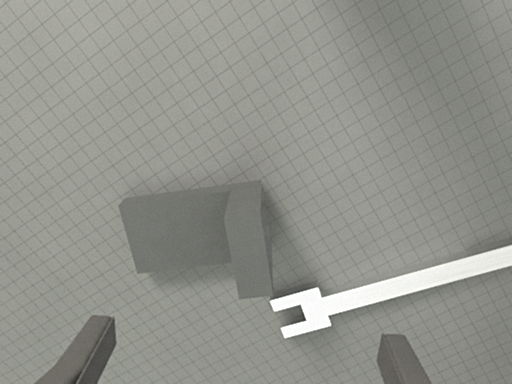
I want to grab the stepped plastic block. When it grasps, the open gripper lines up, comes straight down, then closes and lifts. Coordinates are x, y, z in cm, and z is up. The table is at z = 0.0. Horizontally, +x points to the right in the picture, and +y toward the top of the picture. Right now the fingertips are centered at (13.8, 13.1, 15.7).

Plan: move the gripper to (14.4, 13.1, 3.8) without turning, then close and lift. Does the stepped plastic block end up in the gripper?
Yes

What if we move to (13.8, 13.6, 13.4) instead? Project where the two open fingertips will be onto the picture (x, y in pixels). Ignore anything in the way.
(131, 287) and (367, 302)

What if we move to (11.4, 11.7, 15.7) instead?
(61, 357) and (316, 374)
